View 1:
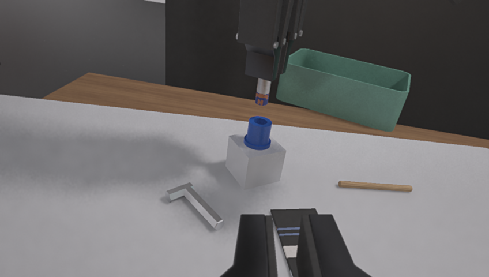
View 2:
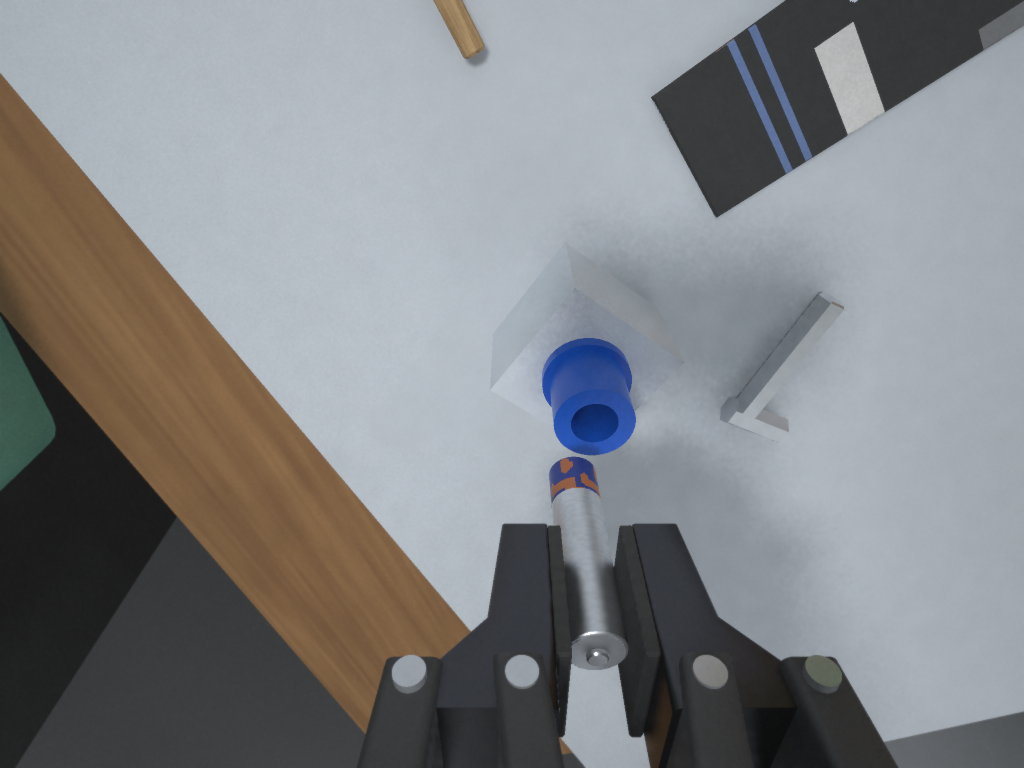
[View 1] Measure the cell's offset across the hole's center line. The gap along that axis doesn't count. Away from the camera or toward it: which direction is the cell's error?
Away from the camera.

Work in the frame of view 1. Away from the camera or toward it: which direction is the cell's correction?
Toward the camera.

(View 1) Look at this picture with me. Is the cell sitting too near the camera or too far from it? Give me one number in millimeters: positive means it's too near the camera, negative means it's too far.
-7.3 mm

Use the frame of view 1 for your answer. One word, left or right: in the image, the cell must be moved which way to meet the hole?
right

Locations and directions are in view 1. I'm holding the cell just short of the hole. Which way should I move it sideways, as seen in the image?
Right.
